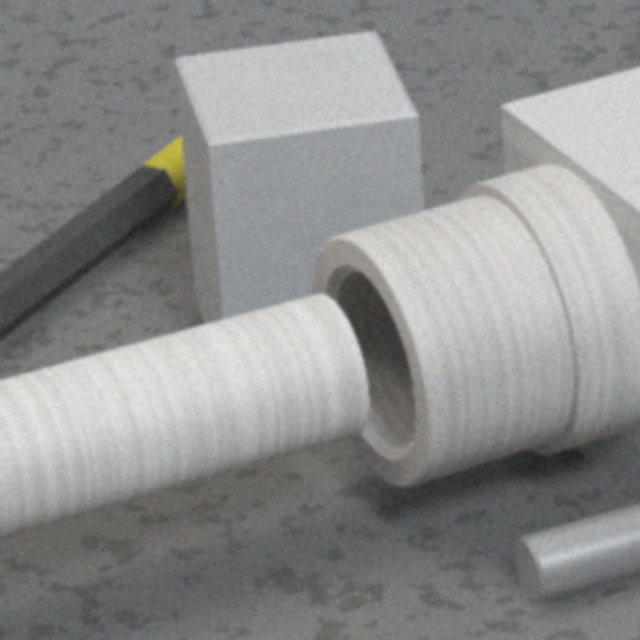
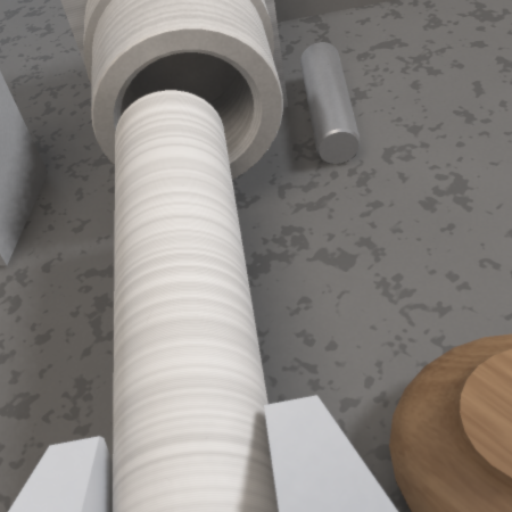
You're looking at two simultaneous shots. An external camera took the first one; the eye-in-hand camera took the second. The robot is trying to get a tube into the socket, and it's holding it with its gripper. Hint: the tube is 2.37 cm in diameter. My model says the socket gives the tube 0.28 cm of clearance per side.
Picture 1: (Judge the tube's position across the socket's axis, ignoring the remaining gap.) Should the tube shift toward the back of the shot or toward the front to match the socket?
Toward the front
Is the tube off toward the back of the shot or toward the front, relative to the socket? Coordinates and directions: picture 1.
Toward the back
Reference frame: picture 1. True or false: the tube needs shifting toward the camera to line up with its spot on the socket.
True
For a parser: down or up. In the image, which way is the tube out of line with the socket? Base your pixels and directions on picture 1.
up
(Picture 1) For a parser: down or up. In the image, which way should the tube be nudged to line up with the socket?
down
